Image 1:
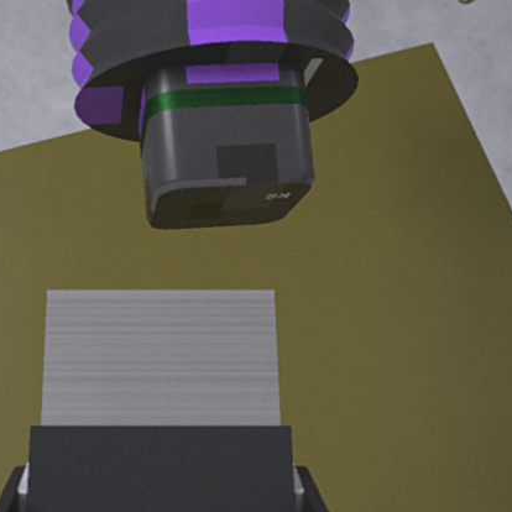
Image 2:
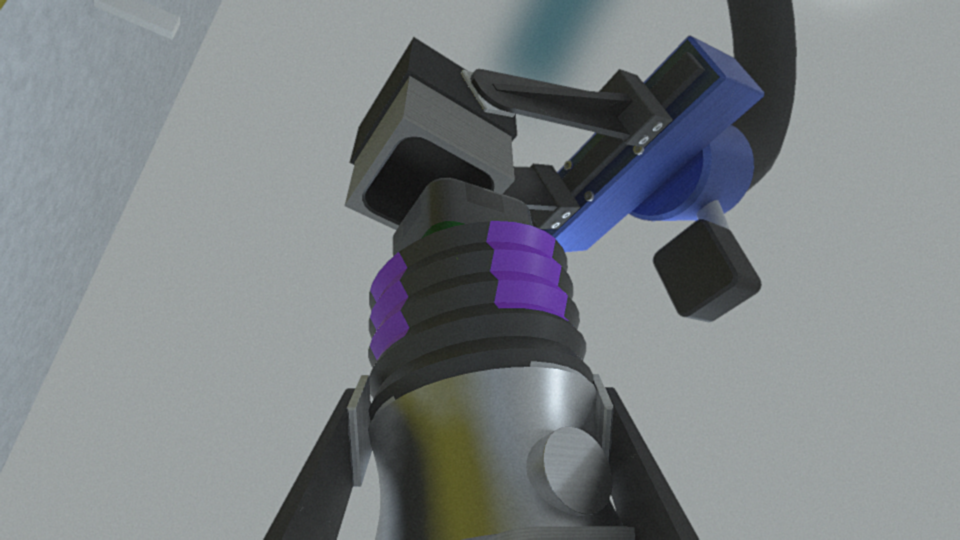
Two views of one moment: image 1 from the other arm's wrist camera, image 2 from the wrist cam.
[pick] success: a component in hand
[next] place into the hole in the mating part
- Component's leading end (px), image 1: (225, 208)
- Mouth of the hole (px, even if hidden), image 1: (160, 323)
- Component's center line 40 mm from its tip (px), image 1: (208, 20)
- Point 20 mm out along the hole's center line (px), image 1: (160, 230)
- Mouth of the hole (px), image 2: (427, 193)
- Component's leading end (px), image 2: (459, 221)
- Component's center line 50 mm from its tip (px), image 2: (477, 392)
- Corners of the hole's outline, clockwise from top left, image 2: (407, 131), (500, 182), (444, 245), (357, 204)
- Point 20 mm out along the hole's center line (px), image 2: (423, 237)
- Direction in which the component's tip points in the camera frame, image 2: [-0.10, -0.83, 0.55]
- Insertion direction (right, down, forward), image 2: [0.00, -0.73, 0.69]
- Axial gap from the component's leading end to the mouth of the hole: 22.9 mm
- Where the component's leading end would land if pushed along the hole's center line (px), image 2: (461, 171)
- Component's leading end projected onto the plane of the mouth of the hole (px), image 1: (228, 316)
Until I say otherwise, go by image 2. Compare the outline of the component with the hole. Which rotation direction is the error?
Counterclockwise
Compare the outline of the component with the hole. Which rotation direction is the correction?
Clockwise
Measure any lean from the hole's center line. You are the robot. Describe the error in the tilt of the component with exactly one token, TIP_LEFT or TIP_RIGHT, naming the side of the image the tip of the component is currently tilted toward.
TIP_LEFT
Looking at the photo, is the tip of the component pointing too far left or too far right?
It's pointing too far left.
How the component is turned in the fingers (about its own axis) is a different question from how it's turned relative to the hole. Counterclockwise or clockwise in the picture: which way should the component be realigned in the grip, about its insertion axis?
counterclockwise
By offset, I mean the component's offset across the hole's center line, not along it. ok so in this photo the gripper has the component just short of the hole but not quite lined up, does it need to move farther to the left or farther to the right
farther to the left
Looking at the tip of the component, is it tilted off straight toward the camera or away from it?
Toward
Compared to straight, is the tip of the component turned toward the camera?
Yes
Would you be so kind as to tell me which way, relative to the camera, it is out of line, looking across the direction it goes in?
Toward the camera
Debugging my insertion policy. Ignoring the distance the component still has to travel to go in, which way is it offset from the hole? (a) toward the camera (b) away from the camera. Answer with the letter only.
a
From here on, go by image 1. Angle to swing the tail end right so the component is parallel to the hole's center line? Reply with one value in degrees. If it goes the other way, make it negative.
4
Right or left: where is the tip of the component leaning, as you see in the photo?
right
